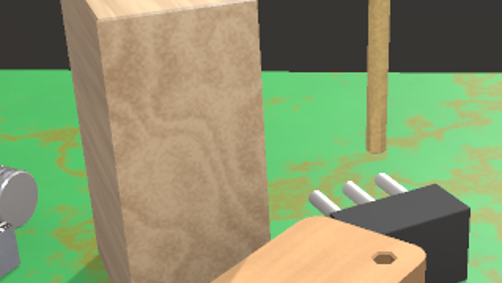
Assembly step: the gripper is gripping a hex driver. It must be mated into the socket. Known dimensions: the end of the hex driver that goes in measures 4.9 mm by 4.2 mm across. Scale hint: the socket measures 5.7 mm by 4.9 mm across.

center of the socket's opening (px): (384, 257)
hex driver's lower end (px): (375, 151)
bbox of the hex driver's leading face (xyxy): [366, 147, 385, 154]
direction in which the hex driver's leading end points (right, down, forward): [0.00, 0.90, 0.44]
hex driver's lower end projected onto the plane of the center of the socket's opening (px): (375, 254)

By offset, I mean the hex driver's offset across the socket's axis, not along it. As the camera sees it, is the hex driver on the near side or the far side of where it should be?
the far side

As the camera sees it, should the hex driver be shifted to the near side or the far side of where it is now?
the near side

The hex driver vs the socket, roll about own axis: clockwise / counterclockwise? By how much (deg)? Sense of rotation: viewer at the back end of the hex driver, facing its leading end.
Can't tell exactly from this view: somewhere between 28.0° clockwise and 9.0° counterclockwise. I'd look again from closer, or from another side.

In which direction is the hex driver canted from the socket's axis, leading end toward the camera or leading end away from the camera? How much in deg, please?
toward, 2.2°

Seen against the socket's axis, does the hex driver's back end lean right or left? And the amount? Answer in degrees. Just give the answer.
right, 1.2°

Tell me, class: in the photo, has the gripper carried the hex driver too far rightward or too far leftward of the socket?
It has carried it too far leftward.
